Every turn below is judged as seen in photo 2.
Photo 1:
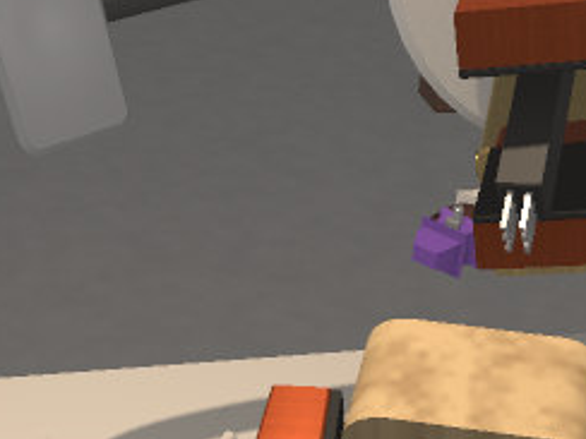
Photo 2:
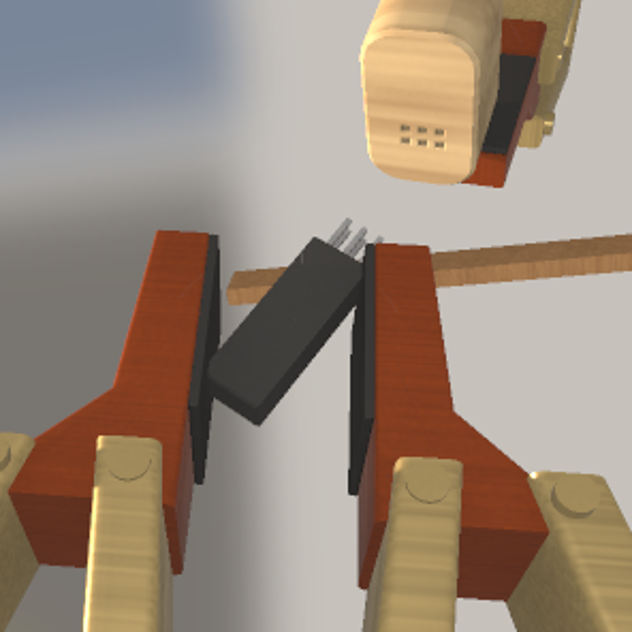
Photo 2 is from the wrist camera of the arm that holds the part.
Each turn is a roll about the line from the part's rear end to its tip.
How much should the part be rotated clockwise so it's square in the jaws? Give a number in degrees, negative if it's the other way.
2.6
